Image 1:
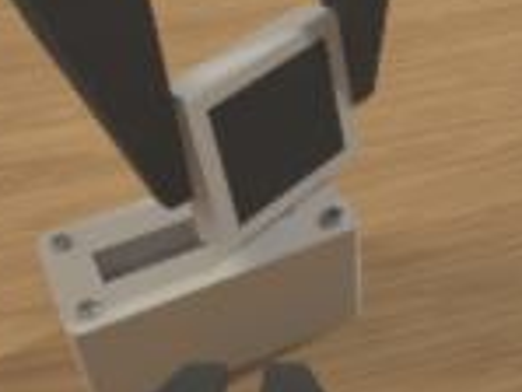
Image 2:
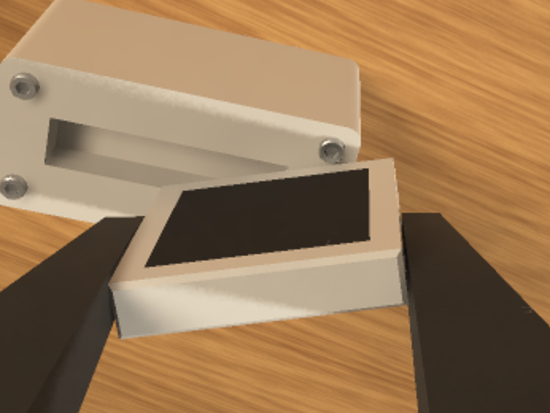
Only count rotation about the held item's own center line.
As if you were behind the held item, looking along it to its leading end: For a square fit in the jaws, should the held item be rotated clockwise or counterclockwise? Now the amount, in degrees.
Clockwise, 7°
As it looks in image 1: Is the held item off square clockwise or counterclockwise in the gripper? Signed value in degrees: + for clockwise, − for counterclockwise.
-7
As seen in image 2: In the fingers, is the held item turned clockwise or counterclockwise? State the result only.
Counterclockwise
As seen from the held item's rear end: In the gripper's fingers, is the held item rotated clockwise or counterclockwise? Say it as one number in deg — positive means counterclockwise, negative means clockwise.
7
